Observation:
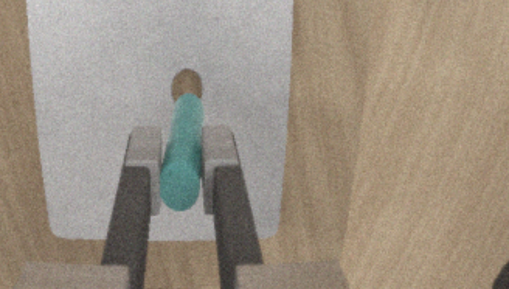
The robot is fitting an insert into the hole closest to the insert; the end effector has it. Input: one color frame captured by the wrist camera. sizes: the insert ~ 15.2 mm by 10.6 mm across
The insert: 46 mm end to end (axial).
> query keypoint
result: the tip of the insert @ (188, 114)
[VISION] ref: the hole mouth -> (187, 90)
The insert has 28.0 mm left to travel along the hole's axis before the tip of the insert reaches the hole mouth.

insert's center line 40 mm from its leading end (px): (180, 175)
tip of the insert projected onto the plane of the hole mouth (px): (187, 90)
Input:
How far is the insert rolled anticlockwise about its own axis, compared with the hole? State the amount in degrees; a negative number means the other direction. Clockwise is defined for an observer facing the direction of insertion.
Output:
0
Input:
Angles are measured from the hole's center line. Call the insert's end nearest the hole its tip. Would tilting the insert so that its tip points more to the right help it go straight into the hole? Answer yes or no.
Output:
no
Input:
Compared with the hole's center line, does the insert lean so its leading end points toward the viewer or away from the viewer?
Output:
toward
